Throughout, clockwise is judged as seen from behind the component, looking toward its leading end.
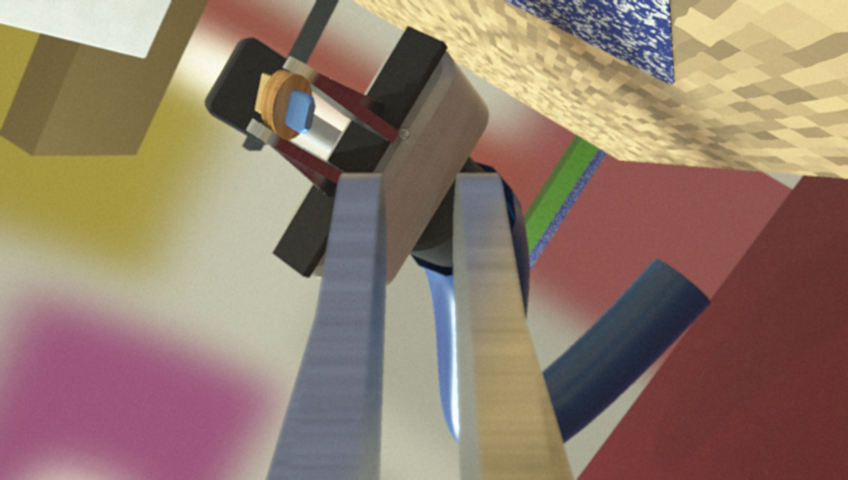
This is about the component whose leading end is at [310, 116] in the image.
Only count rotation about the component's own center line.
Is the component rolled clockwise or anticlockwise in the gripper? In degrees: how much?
19° clockwise
